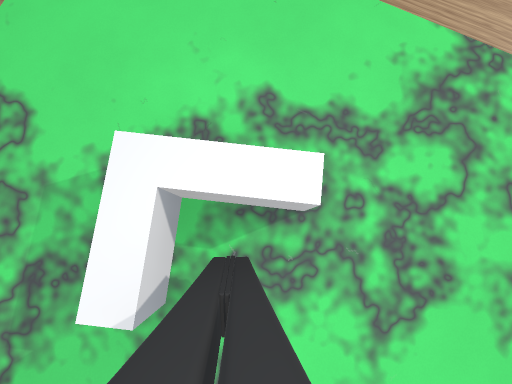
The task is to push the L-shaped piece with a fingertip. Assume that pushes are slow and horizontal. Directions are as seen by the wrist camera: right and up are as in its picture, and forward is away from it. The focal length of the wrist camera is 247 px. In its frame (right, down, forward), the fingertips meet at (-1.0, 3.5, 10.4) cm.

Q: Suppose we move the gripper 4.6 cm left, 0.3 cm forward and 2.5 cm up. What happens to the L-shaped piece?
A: It slides, and turns clockwise by about 30° (seen from above).

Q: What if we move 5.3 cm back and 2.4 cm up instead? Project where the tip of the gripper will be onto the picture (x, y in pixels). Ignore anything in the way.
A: (206, 245)

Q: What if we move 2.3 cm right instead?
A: (286, 273)

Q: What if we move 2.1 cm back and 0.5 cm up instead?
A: (225, 280)

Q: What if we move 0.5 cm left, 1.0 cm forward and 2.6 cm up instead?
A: (222, 211)

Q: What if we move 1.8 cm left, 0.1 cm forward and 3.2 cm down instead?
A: (190, 347)
